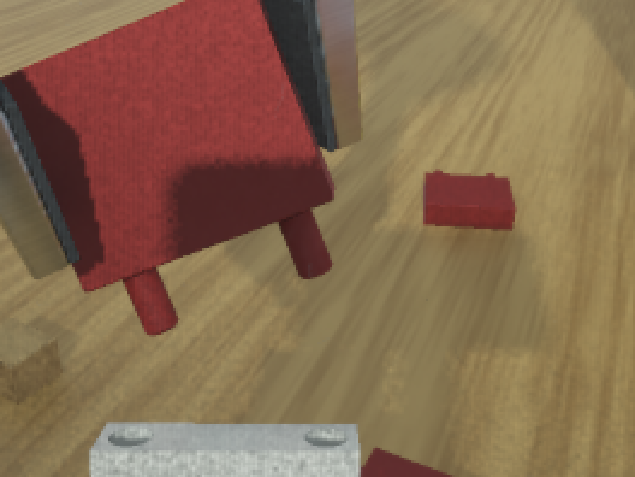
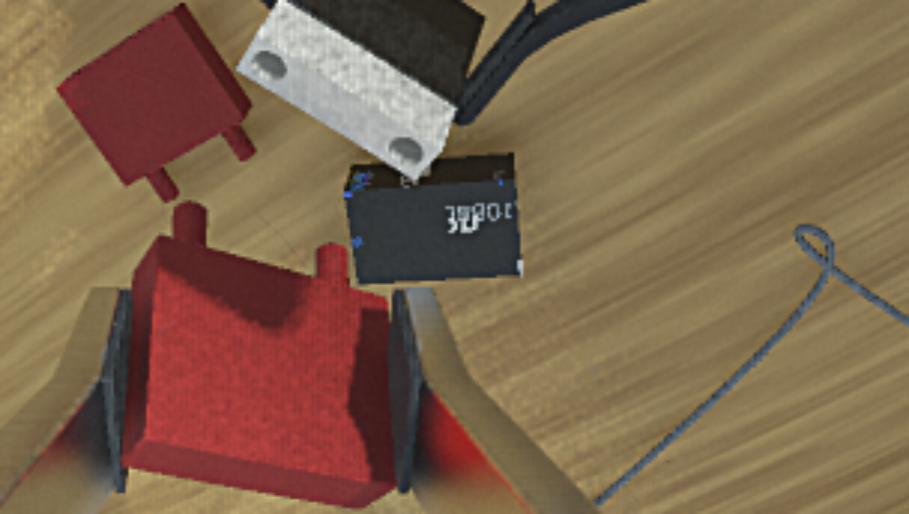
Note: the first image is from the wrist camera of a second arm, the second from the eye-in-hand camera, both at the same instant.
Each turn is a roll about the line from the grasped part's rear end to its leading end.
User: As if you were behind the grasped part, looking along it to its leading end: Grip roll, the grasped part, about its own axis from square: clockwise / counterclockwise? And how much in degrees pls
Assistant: Clockwise, 26 deg

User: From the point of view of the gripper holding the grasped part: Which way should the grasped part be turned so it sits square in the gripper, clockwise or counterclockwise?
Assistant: Counterclockwise

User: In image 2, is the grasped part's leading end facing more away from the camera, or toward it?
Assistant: Away

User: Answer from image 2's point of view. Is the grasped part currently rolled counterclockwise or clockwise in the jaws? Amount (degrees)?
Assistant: Clockwise, 26 deg
